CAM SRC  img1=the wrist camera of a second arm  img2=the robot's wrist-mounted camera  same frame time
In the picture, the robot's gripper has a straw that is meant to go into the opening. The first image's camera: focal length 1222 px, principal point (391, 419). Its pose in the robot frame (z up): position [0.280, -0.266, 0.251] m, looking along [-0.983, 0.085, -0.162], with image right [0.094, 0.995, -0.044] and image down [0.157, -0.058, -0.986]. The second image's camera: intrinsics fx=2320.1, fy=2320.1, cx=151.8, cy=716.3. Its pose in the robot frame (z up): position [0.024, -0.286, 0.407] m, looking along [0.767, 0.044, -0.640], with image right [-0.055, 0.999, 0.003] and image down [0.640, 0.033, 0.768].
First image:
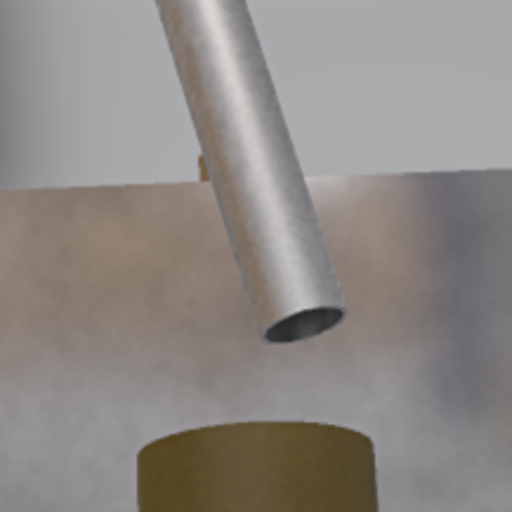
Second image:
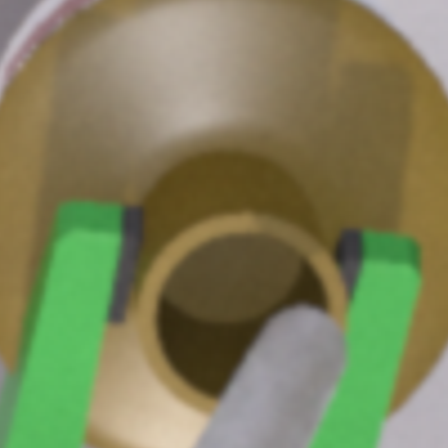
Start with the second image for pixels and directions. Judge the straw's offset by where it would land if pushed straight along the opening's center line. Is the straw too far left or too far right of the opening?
right
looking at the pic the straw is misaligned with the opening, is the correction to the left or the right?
to the left
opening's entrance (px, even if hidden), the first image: (256, 454)
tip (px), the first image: (304, 325)
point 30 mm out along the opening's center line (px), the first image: (241, 148)
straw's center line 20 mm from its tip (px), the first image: (243, 134)
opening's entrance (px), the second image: (242, 319)
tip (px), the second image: (303, 352)
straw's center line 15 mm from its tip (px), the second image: (277, 400)
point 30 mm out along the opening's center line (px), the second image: (264, 411)
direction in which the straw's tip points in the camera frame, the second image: [0.21, -0.42, 0.88]
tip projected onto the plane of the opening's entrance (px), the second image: (292, 318)
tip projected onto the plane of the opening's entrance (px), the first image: (312, 451)
